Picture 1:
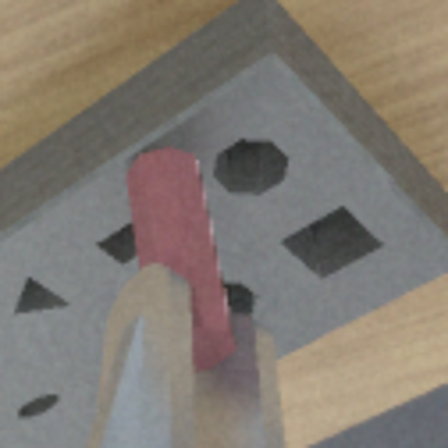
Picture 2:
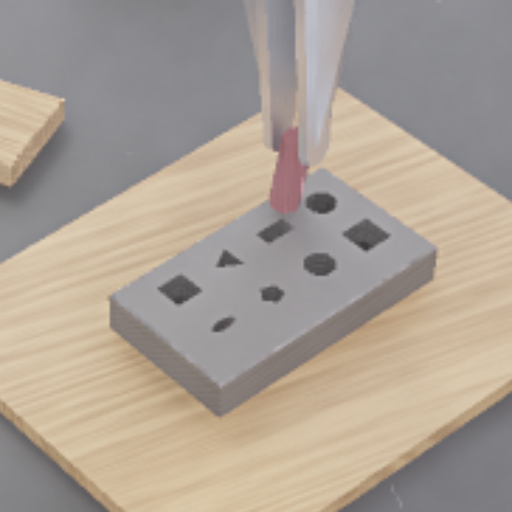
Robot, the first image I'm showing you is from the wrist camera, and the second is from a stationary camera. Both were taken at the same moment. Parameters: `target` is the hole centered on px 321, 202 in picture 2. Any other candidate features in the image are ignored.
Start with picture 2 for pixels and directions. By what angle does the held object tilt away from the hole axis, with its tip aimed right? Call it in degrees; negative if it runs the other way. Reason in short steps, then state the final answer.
Tip at [284, 202]
20 mm back along its center line: [294, 158]
If it were straight, that would be at [288, 154]
The difference has a component of 6.4 px right
At about 3.21 px/mm, that's 6.4 / 3.21 = 2.0 mm
Its rear end leans asin(2.0 / 20) = 6° that way, so its tip points left
So: -6
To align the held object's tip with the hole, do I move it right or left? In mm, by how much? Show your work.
Tip at [284, 202], hole at [321, 202]
Gap along the axis ≈ 0.7 mm
Pushed straight in, it lands at [284, 203]
Its miss has a component of 36.8 px left
Scale that way ≈ 3.14 px/mm
Offset = 36.8 / 3.14 = 11.7 mm
So: Right, 11.7 mm
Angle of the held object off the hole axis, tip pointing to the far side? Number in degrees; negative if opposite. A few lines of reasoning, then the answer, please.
Tip at [284, 202]
20 mm back along its center line: [294, 158]
If it were straight, that would be at [288, 154]
The difference has a component of 2.6 px to the near side
At about 2.09 px/mm, that's 2.6 / 2.09 = 1.2 mm
Its rear end leans asin(1.2 / 20) = 3° that way, so its tip points to the far side
So: 3
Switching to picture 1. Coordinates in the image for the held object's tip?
[163, 174]
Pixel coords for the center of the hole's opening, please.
[250, 167]
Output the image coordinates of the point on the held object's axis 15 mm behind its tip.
[179, 261]
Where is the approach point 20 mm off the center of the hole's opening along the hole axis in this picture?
[264, 278]
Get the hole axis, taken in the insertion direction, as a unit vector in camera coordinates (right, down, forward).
[-0.07, -0.79, 0.61]
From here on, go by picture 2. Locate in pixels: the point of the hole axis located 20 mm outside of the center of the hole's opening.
[325, 155]
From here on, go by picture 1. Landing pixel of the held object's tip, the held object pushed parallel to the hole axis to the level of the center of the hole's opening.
[163, 170]
